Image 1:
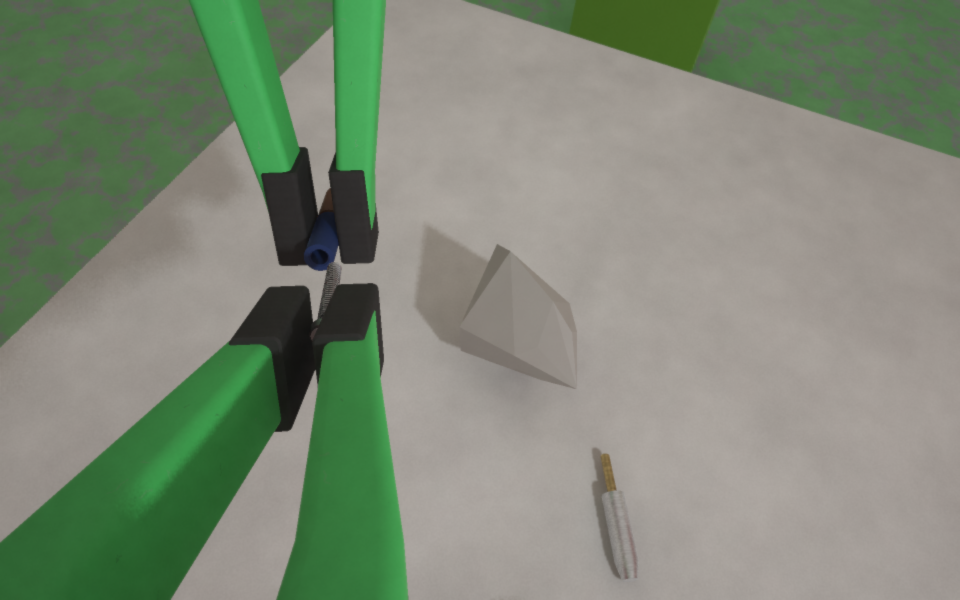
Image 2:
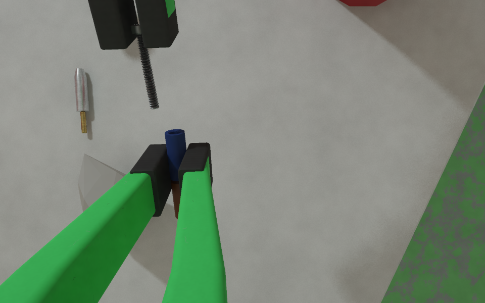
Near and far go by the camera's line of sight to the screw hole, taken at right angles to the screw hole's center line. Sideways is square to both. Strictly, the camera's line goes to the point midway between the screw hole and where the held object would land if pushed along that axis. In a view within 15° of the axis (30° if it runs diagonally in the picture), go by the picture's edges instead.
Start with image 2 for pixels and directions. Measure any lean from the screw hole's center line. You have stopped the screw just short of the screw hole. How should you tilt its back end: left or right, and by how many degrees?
Right, 3.1°
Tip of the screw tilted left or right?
Right
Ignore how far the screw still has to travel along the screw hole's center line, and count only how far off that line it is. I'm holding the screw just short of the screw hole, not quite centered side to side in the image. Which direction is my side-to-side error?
Leftward.
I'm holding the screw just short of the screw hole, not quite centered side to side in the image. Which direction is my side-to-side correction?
Rightward.
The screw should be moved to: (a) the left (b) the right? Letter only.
b
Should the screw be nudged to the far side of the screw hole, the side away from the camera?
Yes
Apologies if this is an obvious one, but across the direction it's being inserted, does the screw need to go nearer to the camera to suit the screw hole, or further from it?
further
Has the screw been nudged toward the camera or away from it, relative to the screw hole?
Toward it
